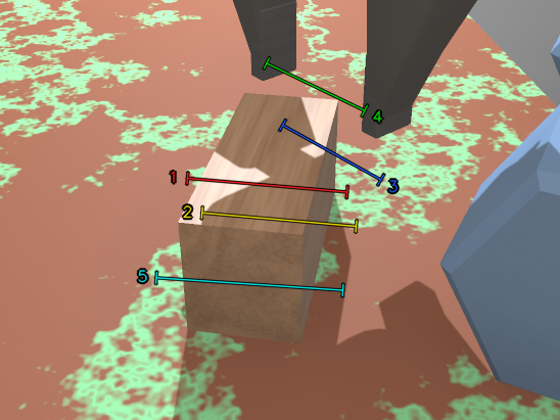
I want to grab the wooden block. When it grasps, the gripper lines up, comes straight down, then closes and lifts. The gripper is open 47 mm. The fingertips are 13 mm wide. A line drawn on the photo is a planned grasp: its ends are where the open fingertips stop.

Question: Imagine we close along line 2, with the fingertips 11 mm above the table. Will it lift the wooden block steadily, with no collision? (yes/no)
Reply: yes
